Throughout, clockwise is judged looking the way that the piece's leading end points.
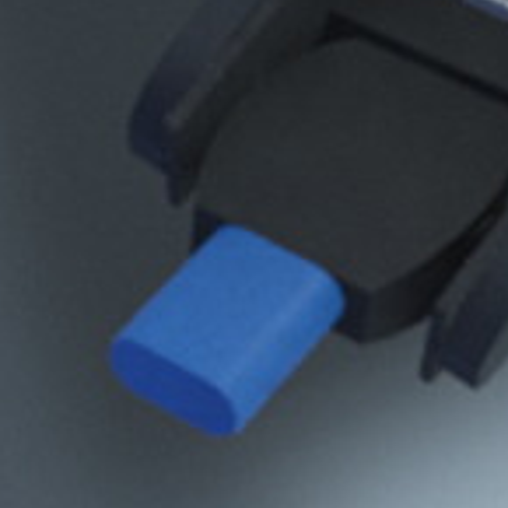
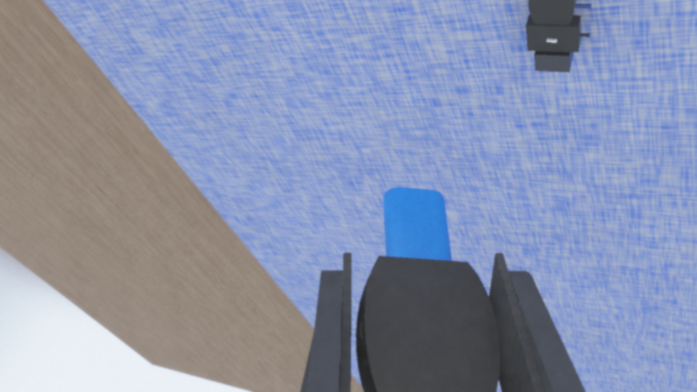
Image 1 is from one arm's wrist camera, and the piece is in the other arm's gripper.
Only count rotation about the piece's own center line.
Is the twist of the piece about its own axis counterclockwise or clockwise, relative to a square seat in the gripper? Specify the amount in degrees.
Clockwise, 10°
